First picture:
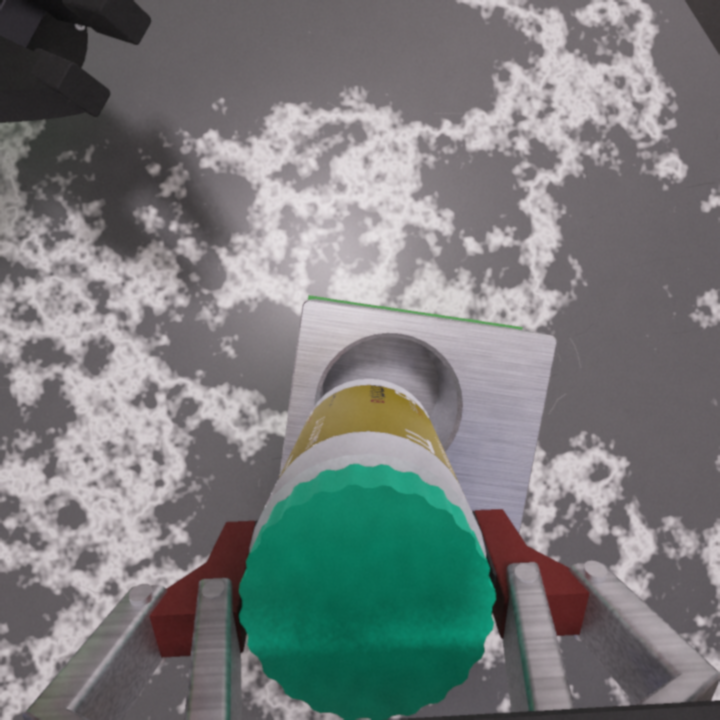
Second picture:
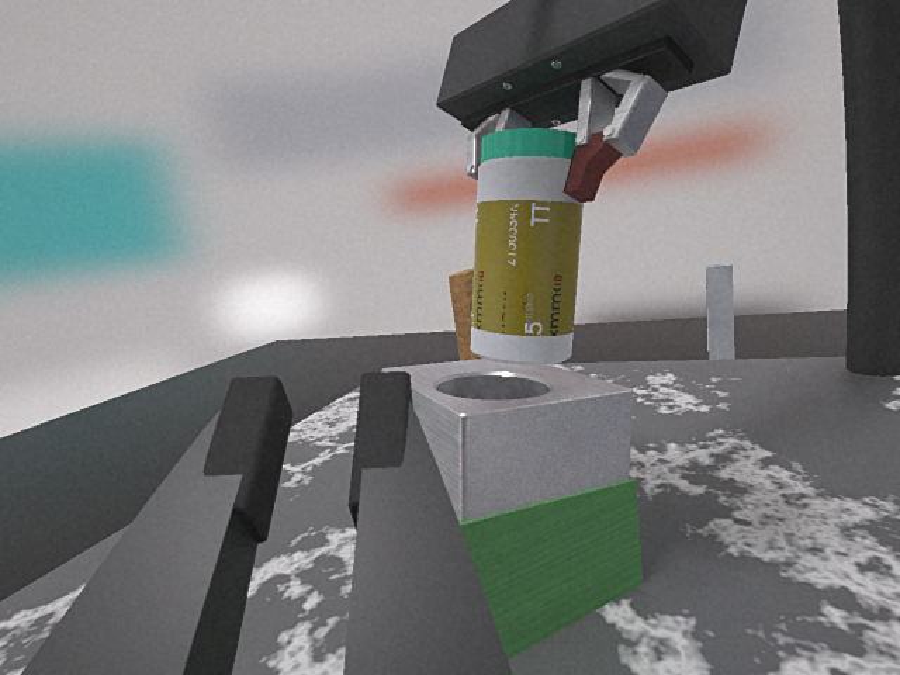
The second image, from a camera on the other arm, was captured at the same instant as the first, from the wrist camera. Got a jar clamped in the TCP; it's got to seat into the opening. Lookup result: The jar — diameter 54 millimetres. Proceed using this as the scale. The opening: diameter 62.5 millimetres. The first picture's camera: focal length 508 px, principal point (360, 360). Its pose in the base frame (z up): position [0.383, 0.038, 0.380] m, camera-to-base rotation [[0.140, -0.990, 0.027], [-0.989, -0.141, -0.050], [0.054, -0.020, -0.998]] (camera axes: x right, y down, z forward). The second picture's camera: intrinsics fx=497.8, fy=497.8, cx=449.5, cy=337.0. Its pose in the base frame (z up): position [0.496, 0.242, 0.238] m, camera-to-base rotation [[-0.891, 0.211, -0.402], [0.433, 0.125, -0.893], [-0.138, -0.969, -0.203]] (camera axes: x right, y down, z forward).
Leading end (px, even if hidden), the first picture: (368, 442)
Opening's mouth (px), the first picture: (388, 407)
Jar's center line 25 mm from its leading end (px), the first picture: (368, 462)
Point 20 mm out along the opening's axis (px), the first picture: (393, 417)
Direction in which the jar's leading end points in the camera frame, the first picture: [0.02, -0.14, 0.99]
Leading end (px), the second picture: (520, 354)
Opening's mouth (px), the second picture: (492, 384)
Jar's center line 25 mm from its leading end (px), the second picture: (522, 308)
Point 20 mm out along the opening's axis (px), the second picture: (492, 348)
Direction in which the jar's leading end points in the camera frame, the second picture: [-0.03, 0.98, 0.18]
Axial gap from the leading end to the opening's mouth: 17.1 mm
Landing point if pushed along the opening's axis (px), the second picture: (519, 384)
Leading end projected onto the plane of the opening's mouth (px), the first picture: (366, 431)
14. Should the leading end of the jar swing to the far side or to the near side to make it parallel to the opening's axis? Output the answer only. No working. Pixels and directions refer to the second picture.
Near side
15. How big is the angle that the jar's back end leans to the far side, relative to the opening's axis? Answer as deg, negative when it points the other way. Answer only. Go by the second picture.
-2
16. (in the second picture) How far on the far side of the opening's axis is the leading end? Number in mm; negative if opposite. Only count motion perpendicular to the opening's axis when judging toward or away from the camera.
-0.4
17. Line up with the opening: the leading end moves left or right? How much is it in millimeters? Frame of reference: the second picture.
14.8 mm left
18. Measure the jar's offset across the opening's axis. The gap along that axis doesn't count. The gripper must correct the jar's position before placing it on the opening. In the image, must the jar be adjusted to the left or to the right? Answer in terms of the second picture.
To the left
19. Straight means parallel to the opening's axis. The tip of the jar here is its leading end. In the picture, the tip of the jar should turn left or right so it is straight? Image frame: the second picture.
right
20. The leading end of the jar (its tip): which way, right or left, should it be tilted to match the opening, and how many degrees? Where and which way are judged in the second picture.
Right, 3°
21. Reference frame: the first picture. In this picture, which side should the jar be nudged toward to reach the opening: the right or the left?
It should be nudged toward the right.
